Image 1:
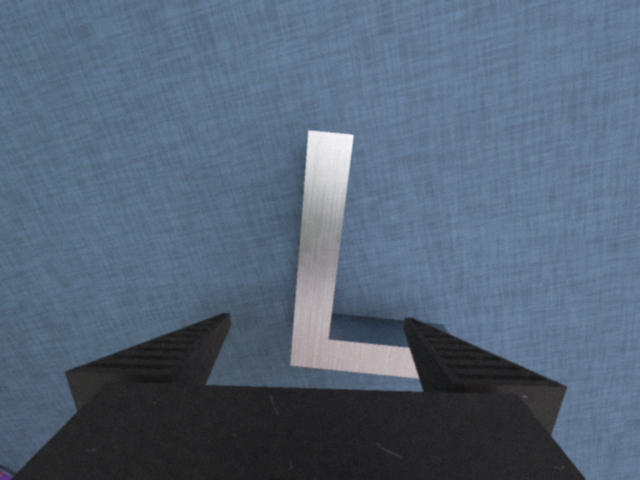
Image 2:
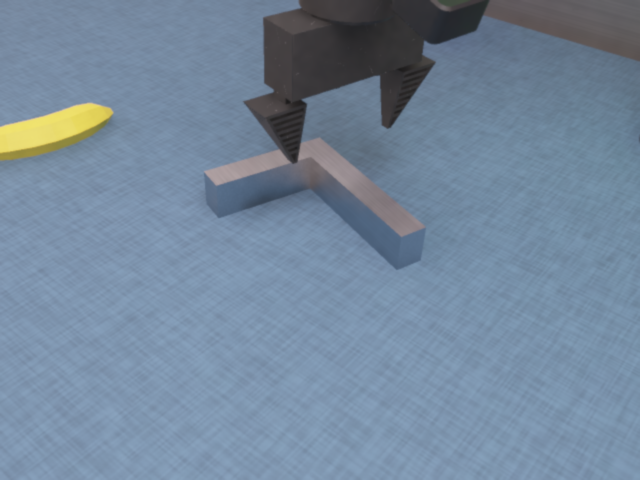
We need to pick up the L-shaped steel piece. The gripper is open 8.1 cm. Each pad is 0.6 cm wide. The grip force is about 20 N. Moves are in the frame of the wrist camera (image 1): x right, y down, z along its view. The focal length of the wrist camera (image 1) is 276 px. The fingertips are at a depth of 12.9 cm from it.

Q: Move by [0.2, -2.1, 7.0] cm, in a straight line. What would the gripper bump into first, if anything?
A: The table
